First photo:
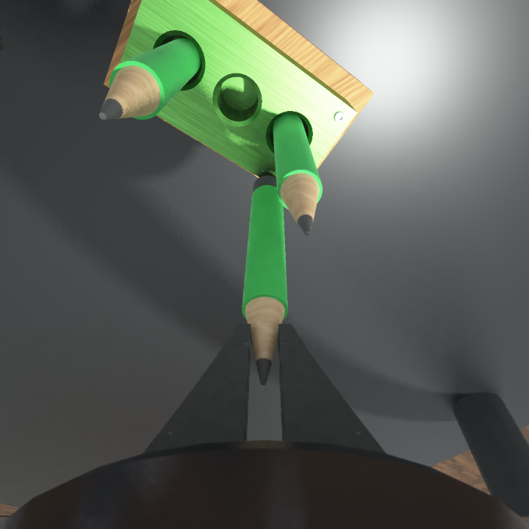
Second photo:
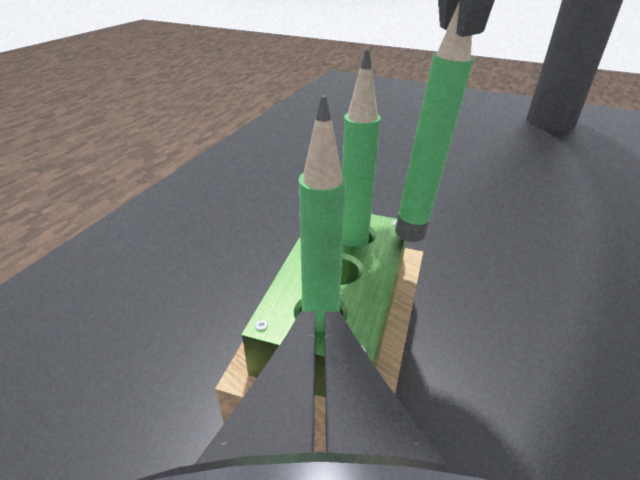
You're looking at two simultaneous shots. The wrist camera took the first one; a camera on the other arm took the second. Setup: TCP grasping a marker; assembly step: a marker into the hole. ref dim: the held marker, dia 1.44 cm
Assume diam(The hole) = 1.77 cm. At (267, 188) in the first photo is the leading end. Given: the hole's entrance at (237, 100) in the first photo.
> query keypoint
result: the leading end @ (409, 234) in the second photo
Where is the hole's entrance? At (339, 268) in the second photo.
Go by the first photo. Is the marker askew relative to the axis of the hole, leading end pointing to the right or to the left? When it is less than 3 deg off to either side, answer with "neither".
neither
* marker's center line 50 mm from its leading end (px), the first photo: (266, 251)
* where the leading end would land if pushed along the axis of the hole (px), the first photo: (267, 186)
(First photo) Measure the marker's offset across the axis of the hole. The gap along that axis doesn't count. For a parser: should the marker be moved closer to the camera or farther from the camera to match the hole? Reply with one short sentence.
It should be moved closer to the camera.
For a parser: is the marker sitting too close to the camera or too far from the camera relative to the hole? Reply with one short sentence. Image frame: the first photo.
It is too far from the camera.
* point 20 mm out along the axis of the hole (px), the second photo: (341, 230)
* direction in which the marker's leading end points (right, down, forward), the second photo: [-0.07, 0.80, 0.60]
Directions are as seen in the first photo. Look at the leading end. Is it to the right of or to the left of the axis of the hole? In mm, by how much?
right, 16.5 mm
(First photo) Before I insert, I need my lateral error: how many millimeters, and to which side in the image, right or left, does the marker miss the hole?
16.5 mm, right
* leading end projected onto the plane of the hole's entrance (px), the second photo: (409, 237)
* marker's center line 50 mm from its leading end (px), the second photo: (434, 134)
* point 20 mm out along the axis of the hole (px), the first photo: (234, 112)
